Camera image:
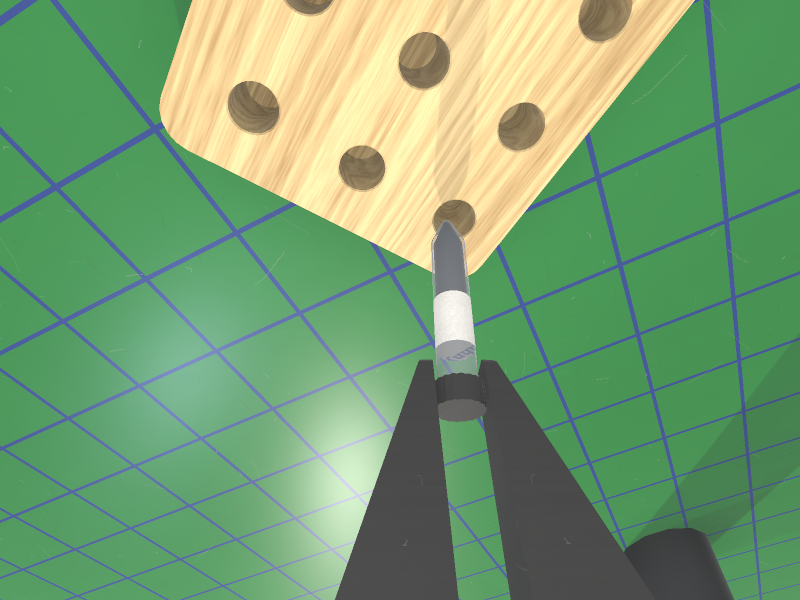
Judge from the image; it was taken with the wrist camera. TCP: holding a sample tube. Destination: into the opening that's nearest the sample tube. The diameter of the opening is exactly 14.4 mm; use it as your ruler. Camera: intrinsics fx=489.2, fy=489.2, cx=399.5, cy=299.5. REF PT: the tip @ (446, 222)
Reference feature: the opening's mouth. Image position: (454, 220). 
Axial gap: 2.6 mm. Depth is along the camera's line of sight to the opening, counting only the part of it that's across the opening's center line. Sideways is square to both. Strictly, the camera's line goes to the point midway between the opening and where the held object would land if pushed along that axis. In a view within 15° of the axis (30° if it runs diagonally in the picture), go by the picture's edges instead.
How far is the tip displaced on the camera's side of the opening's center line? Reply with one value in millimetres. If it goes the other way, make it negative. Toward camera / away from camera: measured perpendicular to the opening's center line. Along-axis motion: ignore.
1.6

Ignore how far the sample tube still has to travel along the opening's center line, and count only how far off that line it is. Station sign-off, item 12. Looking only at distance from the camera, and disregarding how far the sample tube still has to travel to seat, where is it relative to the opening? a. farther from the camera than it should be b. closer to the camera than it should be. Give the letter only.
b

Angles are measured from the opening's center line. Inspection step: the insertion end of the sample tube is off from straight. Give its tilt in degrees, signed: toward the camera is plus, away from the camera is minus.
15°

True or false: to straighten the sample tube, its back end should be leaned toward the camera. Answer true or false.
true

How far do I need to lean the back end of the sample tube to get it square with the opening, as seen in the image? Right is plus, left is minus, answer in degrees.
10°

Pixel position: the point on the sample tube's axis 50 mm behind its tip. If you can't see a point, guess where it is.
(455, 352)

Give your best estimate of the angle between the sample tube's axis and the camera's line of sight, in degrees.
44 deg

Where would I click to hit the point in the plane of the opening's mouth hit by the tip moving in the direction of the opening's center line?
(445, 219)

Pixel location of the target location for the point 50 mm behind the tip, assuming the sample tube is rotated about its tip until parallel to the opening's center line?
(475, 313)
